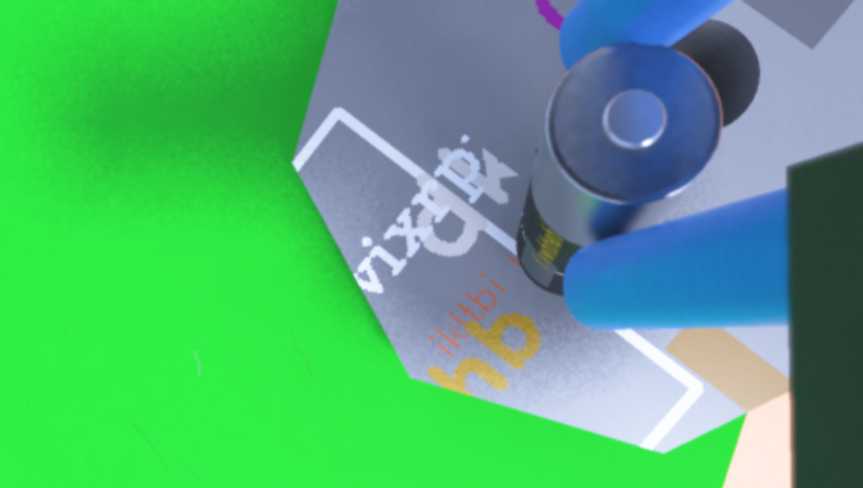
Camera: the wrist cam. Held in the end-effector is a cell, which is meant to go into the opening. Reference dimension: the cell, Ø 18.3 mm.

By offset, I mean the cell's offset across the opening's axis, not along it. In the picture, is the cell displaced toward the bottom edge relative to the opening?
Yes
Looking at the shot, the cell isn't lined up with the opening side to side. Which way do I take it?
Right
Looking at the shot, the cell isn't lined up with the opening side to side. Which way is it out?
Left
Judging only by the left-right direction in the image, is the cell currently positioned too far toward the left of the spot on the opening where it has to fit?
Yes
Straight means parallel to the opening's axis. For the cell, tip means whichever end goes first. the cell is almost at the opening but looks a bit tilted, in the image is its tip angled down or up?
its tip is angled down.
